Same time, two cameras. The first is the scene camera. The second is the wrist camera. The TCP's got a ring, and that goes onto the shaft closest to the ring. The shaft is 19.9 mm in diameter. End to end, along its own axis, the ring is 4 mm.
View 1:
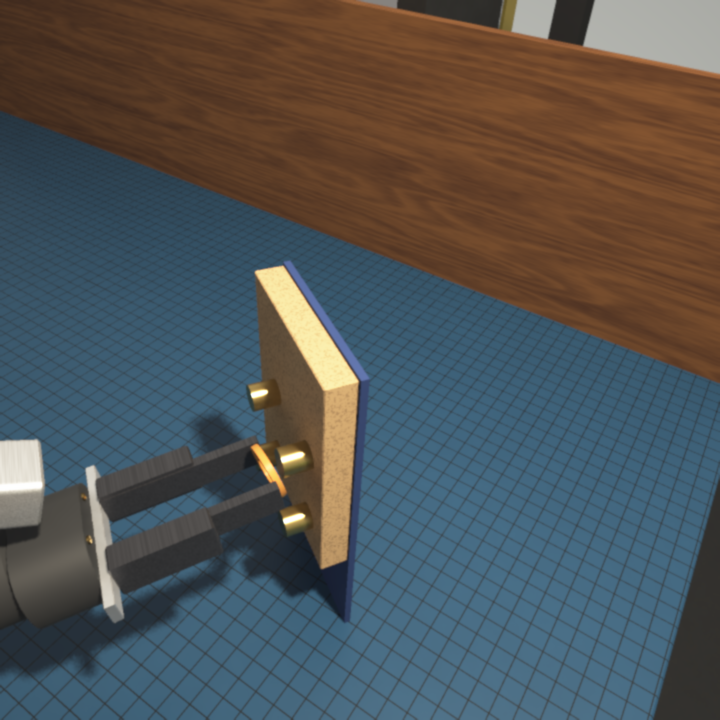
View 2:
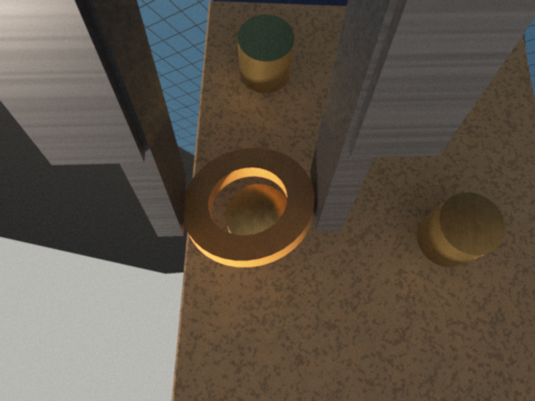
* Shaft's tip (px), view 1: [279, 463]
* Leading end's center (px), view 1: [271, 469]
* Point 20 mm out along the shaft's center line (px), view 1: [249, 472]
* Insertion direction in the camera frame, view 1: [0.91, -0.23, 0.35]
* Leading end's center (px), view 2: [249, 207]
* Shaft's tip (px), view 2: [258, 214]
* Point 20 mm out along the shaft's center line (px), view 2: [258, 192]
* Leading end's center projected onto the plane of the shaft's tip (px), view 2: [249, 214]
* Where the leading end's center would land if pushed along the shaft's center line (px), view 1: [280, 466]

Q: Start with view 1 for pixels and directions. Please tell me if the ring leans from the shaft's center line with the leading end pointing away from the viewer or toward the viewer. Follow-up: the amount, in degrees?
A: 5° toward

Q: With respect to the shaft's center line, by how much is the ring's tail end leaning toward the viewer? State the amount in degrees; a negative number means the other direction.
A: -5

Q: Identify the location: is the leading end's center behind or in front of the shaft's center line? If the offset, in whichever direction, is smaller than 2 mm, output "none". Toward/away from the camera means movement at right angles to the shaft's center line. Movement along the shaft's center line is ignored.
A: none

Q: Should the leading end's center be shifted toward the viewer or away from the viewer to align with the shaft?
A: Away

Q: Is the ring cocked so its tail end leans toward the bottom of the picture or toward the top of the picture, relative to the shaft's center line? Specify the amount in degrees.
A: 15° down

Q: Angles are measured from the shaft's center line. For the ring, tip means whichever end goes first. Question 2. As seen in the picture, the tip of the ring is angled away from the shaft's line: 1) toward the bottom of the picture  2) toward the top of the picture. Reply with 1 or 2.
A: 2
